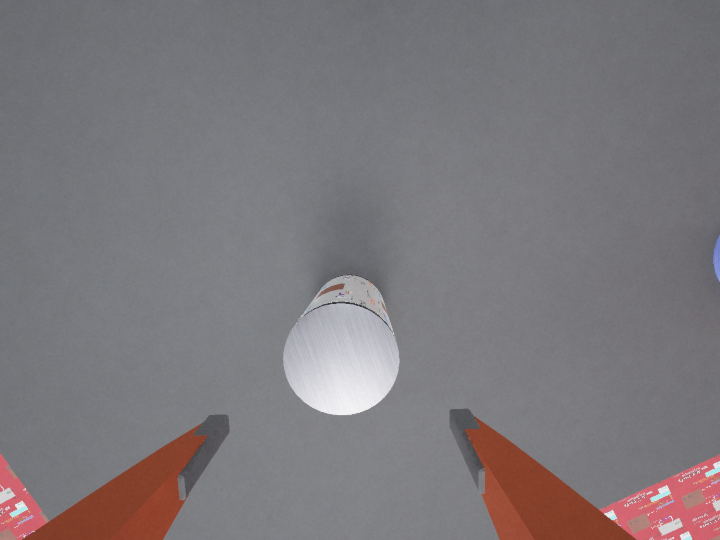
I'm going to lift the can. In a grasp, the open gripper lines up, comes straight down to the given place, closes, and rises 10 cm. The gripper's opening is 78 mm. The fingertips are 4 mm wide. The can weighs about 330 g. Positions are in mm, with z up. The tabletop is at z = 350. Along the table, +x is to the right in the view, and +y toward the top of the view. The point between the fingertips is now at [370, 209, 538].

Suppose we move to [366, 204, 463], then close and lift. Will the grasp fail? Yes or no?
No
